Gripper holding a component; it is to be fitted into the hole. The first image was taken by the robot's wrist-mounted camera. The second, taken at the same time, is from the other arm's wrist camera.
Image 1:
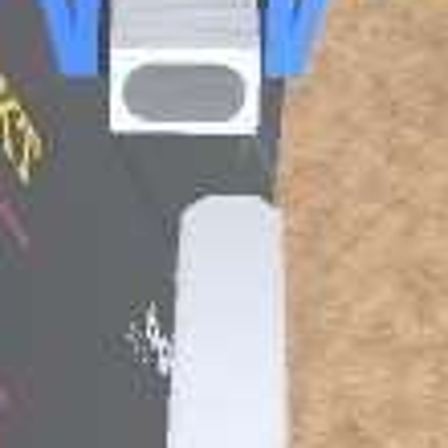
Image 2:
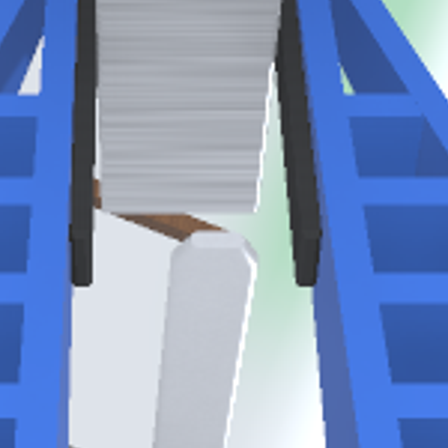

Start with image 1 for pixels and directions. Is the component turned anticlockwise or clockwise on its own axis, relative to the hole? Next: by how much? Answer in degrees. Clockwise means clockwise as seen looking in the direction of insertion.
0°
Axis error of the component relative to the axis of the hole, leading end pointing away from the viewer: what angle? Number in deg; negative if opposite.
+1
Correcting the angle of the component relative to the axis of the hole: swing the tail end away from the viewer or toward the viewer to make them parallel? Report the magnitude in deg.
Away, 1°
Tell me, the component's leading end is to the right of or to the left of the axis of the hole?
Right
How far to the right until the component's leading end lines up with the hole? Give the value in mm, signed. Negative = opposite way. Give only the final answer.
-4.7
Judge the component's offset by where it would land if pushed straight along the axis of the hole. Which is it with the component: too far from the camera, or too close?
Too far from the camera, 4.1 mm.
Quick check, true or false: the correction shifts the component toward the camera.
True
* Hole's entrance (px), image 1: (184, 93)
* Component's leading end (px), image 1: (232, 205)
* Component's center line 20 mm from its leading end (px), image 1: (230, 291)
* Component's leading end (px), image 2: (217, 239)
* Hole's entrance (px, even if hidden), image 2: (178, 177)
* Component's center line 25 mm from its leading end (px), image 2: (203, 343)
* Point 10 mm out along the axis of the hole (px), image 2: (176, 226)
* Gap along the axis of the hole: 19.4 mm
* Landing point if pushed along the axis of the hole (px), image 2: (224, 147)
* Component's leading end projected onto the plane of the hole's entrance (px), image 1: (228, 127)
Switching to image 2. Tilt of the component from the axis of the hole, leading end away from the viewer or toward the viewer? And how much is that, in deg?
Away, 1°
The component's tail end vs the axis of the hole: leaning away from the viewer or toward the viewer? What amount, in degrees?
Toward, 1°
